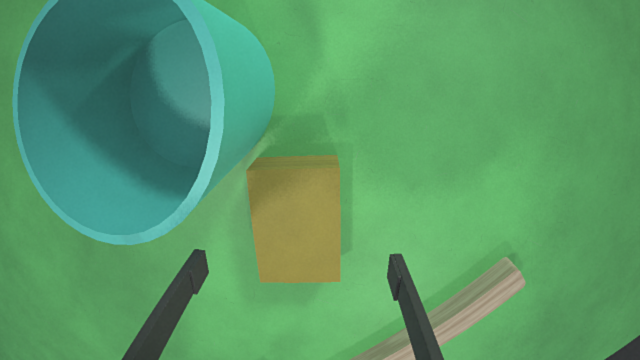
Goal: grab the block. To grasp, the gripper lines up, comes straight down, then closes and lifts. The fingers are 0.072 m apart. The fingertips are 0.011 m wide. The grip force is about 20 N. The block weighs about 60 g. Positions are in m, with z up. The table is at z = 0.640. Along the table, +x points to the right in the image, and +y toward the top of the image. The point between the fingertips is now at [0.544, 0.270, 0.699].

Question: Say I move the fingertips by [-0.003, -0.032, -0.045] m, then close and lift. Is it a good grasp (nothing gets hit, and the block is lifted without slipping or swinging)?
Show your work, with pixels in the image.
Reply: Open fingertips: [236, 266] and [363, 269]
Their height above the table: 0.014 m
Way in: clear.
The fingers overlap it by 0.011 m from their tips.
Width at the pads: 0.042 m
Once gripped, the pads press on it head-on.
Weight: about 60 g
Center of mass: [298, 220], 0.029 m horizontally from the middle of where it's gripped
The pads can hold that.
Answer: Yes
